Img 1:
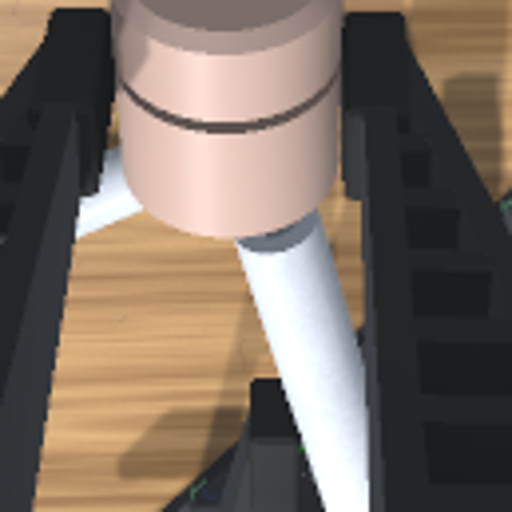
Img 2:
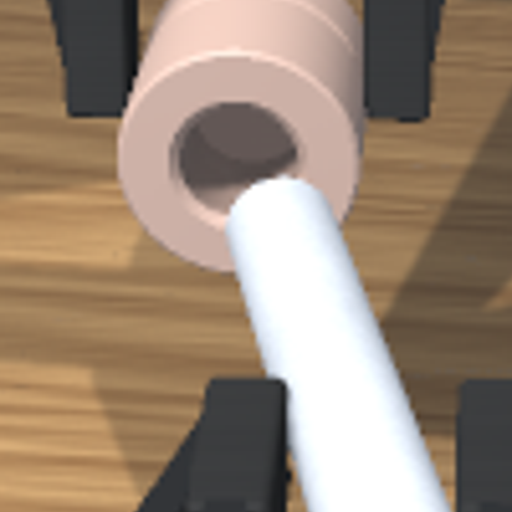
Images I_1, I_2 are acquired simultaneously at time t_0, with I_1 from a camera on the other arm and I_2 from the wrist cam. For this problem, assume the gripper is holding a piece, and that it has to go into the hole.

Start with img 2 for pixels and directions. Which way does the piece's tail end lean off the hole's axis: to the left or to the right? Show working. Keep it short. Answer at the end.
Tip at [280, 228]
30 mm back along its center line: [342, 406]
If it were straight, that would be at [250, 413]
The difference has a component of 88.9 px to the right
At about 14.5 px/mm, that's 88.9 / 14.5 = 6.1 mm
Its tail end leans asin(6.1 / 30) = 12° that way, so its tip points to the left
So: Right
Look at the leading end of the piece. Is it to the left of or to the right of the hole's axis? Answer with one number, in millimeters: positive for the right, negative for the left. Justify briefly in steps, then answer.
Tip at [280, 228], hole at [238, 167]
Gap along the axis ≈ 9.3 mm
Pushed straight in, it lands at [288, 180]
Its miss has a component of 52.0 px to the right
Scale that way ≈ 12.2 px/mm
Offset = 52.0 / 12.2 = 4.3 mm
So: 4.3
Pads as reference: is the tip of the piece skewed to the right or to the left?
Left
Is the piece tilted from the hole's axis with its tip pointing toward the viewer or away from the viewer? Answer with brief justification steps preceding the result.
Tip at [280, 228]
30 mm back along its center line: [342, 406]
If it were straight, that would be at [250, 413]
The difference has a component of 19.2 px toward the viewer
At about 12.63 px/mm, that's 19.2 / 12.63 = 1.5 mm
Its tail end leans asin(1.5 / 30) = 3° that way, so its tip points away from the viewer
So: Away
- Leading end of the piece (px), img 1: [274, 220]
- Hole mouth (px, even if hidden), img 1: [230, 161]
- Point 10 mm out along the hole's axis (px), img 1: [232, 233]
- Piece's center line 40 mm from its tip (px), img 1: [351, 462]
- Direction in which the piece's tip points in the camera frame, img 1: [-0.21, -0.71, -0.67]
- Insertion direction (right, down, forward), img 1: [0.00, -0.72, -0.70]
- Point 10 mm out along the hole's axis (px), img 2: [227, 218]
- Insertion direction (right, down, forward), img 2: [0.01, -0.51, 0.86]
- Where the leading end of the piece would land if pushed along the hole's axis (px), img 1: [274, 153]
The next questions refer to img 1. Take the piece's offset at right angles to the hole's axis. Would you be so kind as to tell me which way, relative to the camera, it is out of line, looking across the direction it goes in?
Away from the camera
